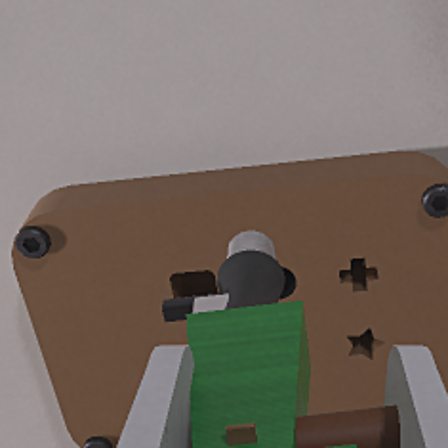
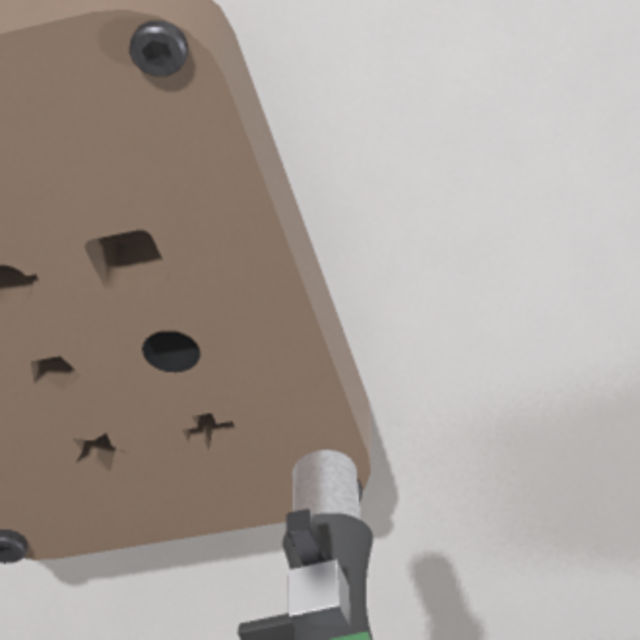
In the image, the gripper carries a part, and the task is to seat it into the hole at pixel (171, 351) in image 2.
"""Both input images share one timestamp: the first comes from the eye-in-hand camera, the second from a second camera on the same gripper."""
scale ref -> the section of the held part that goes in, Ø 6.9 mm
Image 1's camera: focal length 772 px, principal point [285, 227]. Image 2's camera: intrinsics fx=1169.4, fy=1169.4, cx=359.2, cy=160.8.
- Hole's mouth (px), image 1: [276, 283]
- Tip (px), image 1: [251, 251]
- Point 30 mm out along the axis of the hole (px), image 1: [274, 389]
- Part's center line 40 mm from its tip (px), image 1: [248, 429]
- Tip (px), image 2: [324, 470]
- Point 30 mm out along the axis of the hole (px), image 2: [131, 548]
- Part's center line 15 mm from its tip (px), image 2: [330, 593]
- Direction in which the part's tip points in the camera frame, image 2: [-0.07, -0.59, 0.80]
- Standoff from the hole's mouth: 24 mm
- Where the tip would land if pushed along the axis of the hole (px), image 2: [331, 316]
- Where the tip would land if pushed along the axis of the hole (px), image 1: [256, 179]
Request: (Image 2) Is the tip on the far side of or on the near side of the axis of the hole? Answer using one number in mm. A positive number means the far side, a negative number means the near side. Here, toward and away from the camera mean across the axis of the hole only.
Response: -9
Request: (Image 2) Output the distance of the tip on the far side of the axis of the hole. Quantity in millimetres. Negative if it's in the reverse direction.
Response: -9
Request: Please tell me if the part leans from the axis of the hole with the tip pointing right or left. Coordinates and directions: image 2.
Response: Left
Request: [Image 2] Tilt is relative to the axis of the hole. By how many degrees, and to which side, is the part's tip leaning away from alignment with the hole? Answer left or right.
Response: 5 degrees, left
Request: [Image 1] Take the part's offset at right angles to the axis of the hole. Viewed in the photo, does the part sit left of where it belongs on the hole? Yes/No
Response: Yes
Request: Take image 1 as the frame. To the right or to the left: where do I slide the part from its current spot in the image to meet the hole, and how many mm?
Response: To the right, 4 mm
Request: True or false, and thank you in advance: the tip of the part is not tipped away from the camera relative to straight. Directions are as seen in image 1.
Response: False
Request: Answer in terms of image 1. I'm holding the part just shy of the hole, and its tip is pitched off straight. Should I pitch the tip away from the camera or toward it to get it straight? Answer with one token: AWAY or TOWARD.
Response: TOWARD
